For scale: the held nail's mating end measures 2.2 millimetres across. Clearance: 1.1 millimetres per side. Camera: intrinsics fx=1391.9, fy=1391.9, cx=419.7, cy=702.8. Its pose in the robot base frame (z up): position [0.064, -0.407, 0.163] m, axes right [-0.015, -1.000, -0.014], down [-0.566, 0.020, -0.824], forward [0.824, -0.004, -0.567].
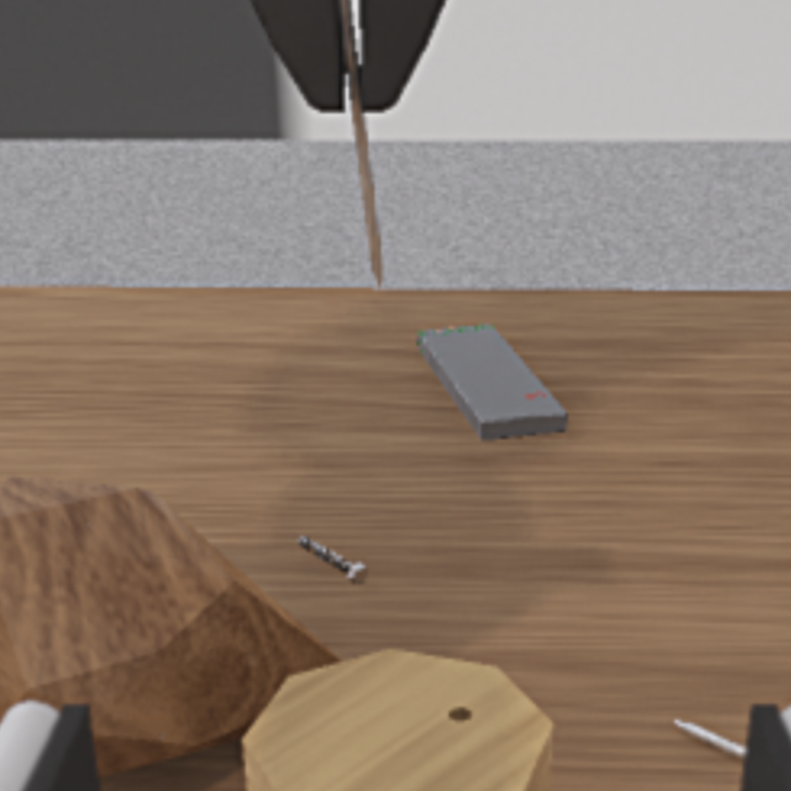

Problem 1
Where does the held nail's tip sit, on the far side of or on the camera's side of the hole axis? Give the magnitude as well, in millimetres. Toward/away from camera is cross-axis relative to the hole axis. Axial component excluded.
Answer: 32.3 mm to the far side
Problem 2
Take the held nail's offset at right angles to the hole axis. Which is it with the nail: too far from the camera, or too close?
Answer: Too far from the camera, 32.3 mm.
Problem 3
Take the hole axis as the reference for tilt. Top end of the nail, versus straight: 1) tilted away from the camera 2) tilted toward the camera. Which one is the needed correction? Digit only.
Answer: 1
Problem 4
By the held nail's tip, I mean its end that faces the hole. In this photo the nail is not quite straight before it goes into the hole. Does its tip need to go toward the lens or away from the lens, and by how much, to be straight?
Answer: Toward the lens, 5°
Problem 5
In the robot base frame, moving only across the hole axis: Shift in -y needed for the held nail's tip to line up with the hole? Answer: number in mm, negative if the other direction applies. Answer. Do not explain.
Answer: 12.6
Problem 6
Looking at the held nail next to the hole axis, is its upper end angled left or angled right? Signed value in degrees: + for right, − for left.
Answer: -5
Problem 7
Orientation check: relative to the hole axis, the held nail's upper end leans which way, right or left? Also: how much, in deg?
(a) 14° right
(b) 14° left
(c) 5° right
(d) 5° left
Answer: d
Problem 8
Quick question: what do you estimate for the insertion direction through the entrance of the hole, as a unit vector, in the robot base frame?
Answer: [0.00, 0.00, -1.00]
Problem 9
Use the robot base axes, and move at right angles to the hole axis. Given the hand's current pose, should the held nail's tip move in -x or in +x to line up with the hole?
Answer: -x
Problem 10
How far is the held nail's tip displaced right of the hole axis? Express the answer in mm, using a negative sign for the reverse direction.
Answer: -12.9
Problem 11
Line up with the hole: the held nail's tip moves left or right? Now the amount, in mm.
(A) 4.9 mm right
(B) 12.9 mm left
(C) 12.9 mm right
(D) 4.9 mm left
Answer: C
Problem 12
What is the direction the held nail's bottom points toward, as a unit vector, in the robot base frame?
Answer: [0.09, -0.09, -0.99]
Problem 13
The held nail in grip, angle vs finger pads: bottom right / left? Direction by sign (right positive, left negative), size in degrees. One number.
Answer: 5
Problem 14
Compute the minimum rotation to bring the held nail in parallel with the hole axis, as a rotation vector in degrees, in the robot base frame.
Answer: [5, 5, 0]
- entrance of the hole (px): (460, 714)
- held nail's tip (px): (380, 286)
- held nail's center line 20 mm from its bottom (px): (365, 168)
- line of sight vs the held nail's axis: 67°
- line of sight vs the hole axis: 55°
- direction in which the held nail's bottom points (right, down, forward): [0.10, 0.77, 0.63]
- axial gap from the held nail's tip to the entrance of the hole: 66.4 mm
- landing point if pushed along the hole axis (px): (390, 621)
